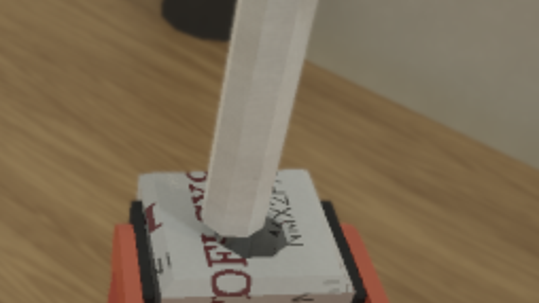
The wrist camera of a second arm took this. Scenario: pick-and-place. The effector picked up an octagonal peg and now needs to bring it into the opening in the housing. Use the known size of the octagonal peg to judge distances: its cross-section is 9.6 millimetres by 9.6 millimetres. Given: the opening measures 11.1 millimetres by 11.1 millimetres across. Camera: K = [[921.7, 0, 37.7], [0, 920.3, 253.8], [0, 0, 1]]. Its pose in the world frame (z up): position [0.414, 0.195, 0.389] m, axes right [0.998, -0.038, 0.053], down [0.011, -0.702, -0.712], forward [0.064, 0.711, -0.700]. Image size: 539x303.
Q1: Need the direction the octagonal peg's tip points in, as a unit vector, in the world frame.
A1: [0.05, -0.01, -1.00]

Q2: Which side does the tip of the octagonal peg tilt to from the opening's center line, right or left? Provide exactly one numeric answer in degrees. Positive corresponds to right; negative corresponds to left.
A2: 0

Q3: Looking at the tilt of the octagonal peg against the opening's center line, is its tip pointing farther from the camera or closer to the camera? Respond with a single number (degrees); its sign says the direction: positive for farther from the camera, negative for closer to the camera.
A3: 0

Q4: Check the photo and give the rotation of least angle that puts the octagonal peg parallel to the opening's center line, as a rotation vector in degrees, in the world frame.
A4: [0, 0, 0]

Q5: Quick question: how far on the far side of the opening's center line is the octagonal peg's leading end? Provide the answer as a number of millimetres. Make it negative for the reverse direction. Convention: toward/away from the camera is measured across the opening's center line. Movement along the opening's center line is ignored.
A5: 0

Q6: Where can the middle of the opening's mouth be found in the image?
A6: (251, 231)

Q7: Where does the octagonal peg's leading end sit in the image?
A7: (232, 217)

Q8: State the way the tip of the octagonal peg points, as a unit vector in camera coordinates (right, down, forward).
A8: [-0.01, 0.72, 0.70]

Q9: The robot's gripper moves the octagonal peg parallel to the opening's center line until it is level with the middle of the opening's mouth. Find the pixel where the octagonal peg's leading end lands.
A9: (230, 227)
